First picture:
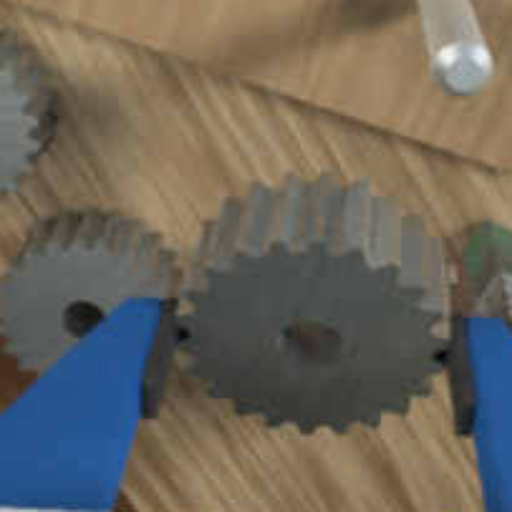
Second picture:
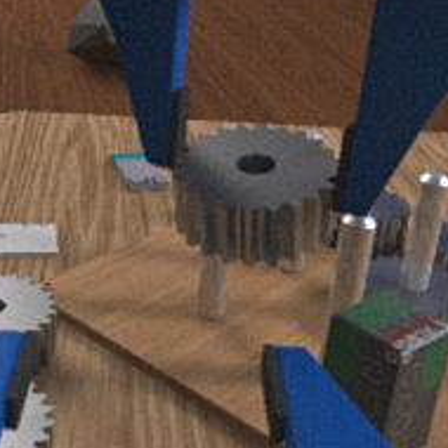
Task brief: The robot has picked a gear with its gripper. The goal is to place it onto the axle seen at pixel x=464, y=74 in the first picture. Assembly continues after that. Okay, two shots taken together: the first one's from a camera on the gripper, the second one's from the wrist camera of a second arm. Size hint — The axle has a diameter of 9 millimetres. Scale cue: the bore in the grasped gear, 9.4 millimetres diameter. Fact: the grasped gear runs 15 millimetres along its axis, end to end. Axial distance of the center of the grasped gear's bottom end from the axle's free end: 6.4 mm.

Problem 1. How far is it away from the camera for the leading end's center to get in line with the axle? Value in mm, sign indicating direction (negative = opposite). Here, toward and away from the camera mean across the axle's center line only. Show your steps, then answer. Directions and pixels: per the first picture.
The first picture: leading end at (320, 271), axle at (464, 74)
The second picture: leading end at (255, 216), axle at (360, 215)
Let g be the gap along the axis, d the offset away from the first picture's camera, and s the offset to the right in the first picture
s ≈ -23.9 mm
In the first picture it looks 22.8 mm out along the axis: 0.36 g + 0.91 d + 0.21 s = 22.8
In the second picture it looks -5.1 mm out along the axis: 0.92 g - 0.4 d - 0.01 s = -5.1
Solving: g = 6.4 mm, d = 28.0 mm
So: -28.0

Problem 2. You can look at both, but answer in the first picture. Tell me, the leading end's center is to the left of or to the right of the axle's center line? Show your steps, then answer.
Leading end at (320, 271), axle at (464, 74)
Gap along the axis ≈ 6.4 mm
Pushed straight on, it lands at (321, 250)
Its miss has a component of 155.9 px to the left
Scale that way ≈ 6.52 px/mm
Offset = 155.9 / 6.52 = 23.9 mm
So: Left

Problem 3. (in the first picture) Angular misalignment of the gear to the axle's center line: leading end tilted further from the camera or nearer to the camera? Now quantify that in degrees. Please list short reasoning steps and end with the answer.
If it were straight, the gear would be seen about 31° from end-on
It's seen about 43° from end-on
Its rear end leans 43 - 31 = 12° further from the camera, so its leading end points nearer to the camera
So: Nearer, 12°

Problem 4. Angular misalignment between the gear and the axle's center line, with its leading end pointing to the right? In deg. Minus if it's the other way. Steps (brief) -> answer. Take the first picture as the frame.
Leading end at (320, 271)
10 mm back along its center line: (314, 319)
If it were straight, that would be at (318, 308)
The difference has a component of 5.1 px to the left
At about 6.92 px/mm, that's 5.1 / 6.92 = 0.7 mm
Its rear end leans asin(0.7 / 10) = 4° that way, so its leading end points to the right
So: 4
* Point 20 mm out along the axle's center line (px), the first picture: (479, 127)
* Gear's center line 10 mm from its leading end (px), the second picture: (255, 182)
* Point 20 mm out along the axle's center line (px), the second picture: (373, 145)
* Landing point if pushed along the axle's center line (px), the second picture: (252, 240)
